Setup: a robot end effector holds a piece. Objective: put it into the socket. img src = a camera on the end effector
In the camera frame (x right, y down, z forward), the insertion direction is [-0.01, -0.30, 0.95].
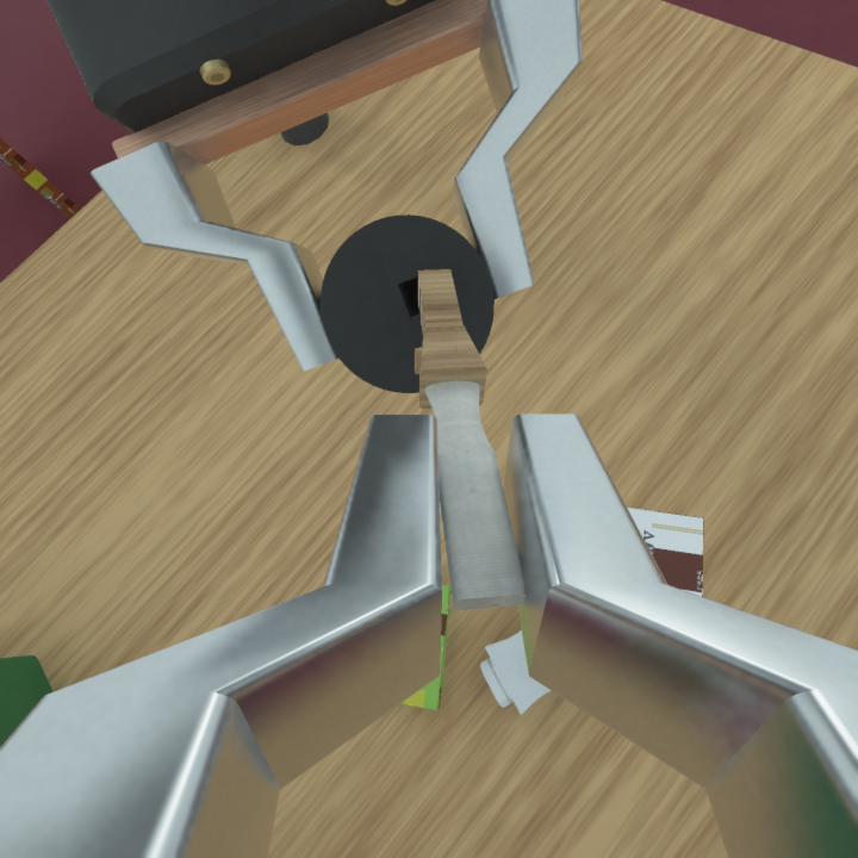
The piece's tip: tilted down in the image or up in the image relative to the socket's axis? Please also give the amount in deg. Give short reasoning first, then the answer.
Tip at (433, 283)
50 mm back along its center line: (475, 518)
If it were straight, that would be at (442, 299)
The difference has a component of 235.9 px down in the image
At about 9.16 px/mm, that's 235.9 / 9.16 = 25.8 mm
Its back end leans asin(25.8 / 50) = 31° that way, so its tip points up in the image
Answer: Up, 31°
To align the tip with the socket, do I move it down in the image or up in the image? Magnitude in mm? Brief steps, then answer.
Tip at (433, 283), socket at (420, 295)
Gap along the axis ≈ 2.5 mm
Pushed straight in, it lands at (433, 283)
Its miss has a component of 12.0 px up in the image
Scale that way ≈ 5.49 px/mm
Offset = 12.0 / 5.49 = 2.2 mm
Answer: Down, 2.2 mm
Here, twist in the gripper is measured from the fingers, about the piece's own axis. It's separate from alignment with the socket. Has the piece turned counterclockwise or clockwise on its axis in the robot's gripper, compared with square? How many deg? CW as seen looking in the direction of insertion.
Clockwise, 1°
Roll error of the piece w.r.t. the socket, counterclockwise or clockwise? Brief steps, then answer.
Across its tip, its midline runs from (417, 284) to (449, 282)
Matched to the socket, that would run from (418, 288) to (449, 278)
So it's rolled about 19° clockwise
Answer: Clockwise
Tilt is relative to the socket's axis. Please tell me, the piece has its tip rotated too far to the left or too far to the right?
Too far to the left.
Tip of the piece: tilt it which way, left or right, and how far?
5° to the right
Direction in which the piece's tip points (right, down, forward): [-0.09, -0.75, 0.66]
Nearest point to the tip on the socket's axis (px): (420, 295)
